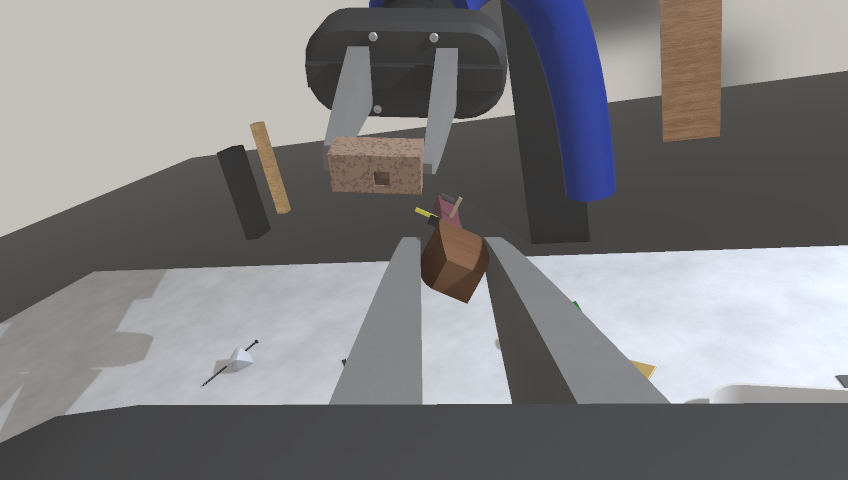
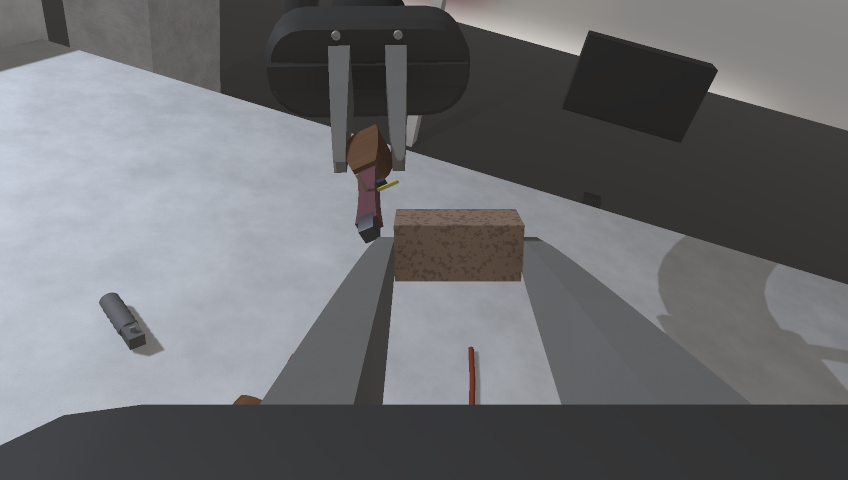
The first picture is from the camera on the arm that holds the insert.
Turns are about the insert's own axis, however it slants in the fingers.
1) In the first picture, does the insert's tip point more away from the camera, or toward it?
Away
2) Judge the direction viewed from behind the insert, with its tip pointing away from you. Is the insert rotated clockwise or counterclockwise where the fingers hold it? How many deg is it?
Clockwise, 25°
